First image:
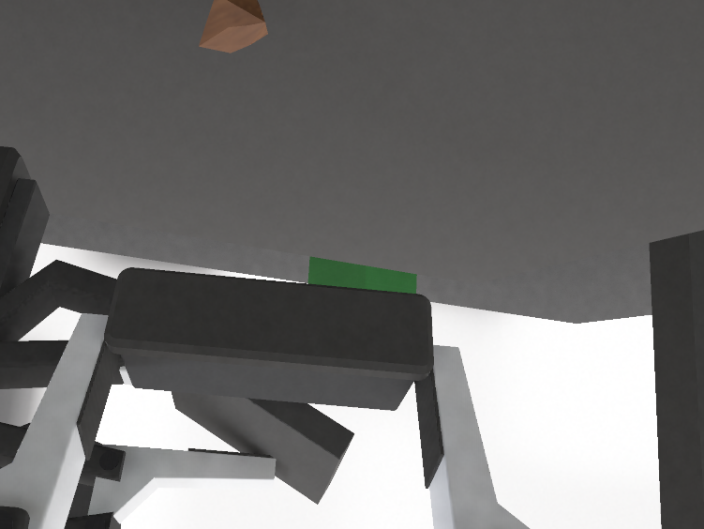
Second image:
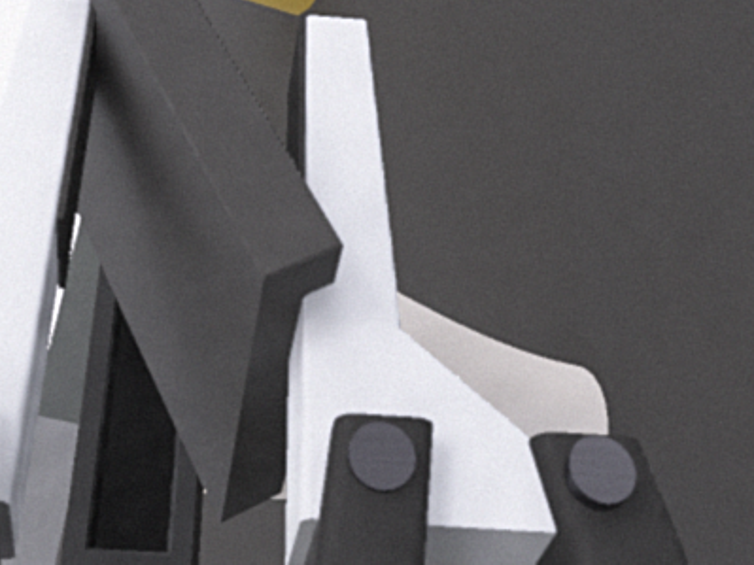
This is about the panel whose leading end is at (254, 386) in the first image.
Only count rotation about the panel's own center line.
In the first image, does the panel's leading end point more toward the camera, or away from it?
toward

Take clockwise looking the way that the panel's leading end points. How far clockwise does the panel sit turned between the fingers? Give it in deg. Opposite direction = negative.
-28.8
